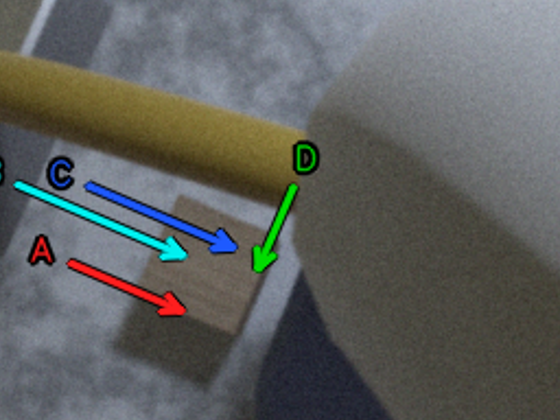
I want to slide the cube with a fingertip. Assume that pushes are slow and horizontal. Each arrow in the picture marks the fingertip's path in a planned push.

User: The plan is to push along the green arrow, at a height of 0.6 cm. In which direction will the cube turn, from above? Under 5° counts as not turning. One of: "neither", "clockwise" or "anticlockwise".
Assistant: clockwise
